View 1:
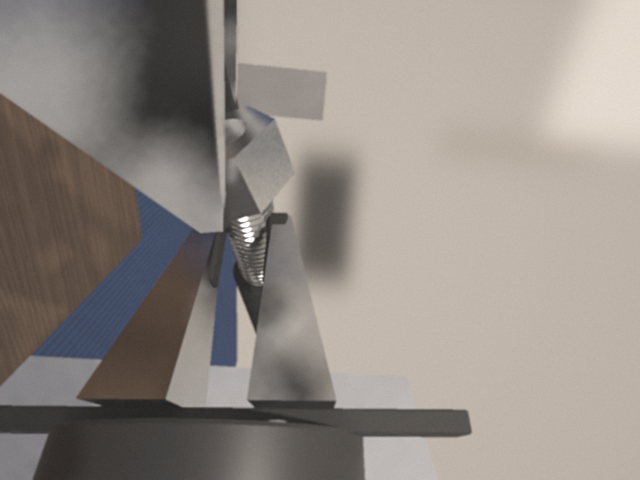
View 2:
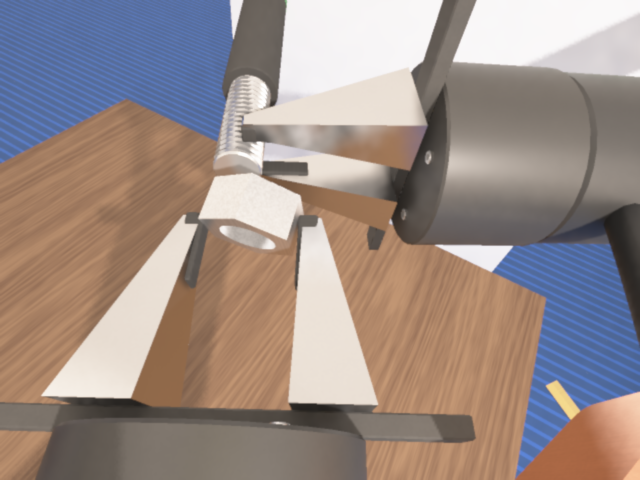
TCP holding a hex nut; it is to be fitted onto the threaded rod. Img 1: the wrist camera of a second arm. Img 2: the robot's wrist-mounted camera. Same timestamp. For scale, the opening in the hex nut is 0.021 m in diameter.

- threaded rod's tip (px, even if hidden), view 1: (243, 193)
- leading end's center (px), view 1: (236, 189)
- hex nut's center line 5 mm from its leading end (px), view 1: (229, 175)
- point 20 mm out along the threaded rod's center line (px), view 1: (232, 149)
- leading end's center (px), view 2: (262, 197)
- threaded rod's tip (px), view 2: (237, 170)
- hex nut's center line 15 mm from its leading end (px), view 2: (249, 233)
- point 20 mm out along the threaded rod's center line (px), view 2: (230, 209)
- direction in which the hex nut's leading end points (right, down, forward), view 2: [0.26, -0.92, 0.31]
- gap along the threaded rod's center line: 14.7 mm
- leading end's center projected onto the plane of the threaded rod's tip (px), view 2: (265, 169)
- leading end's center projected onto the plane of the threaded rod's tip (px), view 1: (244, 219)

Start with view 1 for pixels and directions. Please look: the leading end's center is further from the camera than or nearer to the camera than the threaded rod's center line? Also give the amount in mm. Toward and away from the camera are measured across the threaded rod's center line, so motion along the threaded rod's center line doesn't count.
nearer, 11.2 mm

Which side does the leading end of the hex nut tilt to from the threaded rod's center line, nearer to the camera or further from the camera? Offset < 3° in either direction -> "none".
nearer

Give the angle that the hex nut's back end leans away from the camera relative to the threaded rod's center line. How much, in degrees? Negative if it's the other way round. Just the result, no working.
19

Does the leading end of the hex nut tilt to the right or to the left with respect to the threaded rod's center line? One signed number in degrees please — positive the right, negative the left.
12

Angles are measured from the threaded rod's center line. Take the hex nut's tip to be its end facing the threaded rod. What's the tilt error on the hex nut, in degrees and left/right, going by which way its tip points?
12° right

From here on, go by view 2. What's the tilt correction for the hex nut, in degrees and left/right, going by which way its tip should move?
11° left
